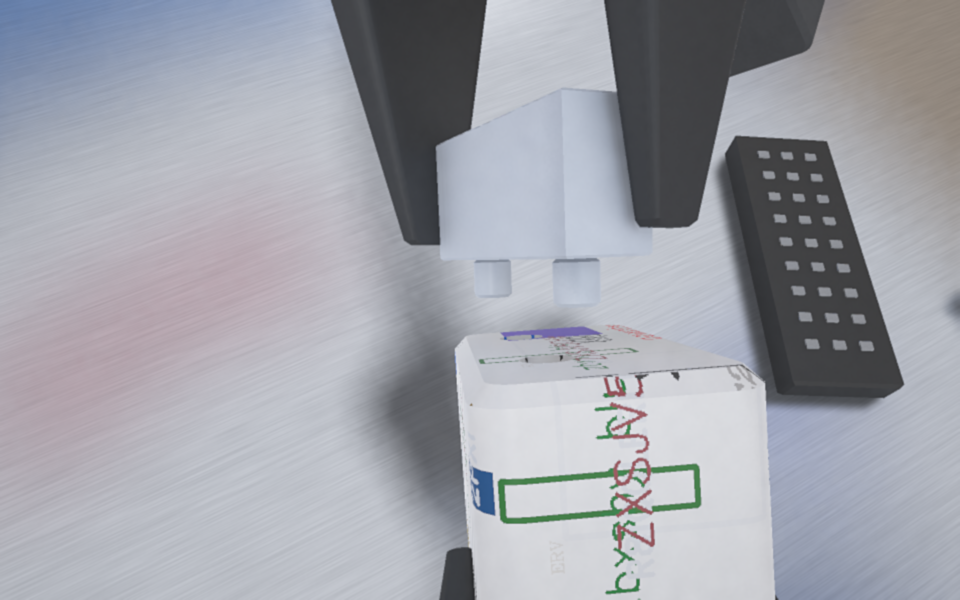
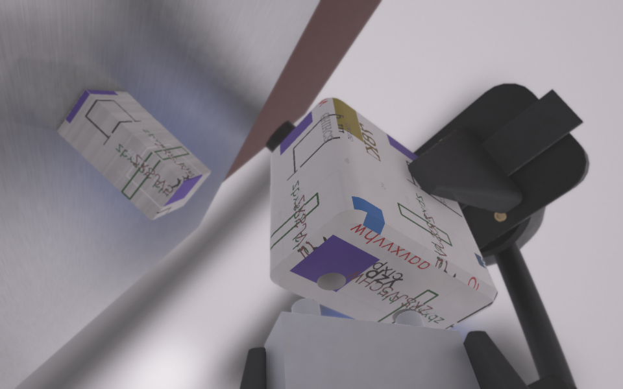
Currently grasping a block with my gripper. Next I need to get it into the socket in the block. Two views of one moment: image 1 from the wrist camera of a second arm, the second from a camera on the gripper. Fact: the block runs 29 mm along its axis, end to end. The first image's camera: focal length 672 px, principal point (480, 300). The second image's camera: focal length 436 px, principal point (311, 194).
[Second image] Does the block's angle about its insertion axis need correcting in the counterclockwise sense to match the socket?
No.

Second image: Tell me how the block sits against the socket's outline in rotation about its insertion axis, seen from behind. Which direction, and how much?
Counterclockwise, 20 degrees

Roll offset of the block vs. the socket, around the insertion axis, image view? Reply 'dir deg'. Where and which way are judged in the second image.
ccw 20

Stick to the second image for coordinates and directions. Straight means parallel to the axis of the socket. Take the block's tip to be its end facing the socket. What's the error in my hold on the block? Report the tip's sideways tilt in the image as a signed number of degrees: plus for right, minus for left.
-2°

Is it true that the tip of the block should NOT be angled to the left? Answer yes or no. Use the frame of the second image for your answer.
yes

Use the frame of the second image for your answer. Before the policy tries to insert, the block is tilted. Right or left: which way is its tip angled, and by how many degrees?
Left, 2 degrees

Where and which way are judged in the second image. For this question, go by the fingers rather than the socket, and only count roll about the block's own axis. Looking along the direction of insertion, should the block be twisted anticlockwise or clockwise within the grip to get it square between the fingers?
anticlockwise

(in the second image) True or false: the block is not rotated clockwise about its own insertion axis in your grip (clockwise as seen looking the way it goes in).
False

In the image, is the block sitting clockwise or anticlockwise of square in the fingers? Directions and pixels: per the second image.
clockwise

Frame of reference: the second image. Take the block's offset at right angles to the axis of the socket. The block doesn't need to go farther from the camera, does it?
Yes, it does.

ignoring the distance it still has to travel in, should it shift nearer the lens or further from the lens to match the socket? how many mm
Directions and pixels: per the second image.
further from the lens, 6 mm

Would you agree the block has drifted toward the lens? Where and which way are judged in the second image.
Yes

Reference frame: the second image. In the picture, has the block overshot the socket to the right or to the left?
It has overshot to the left.

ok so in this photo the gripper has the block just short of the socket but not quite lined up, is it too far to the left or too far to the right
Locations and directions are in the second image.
too far to the left
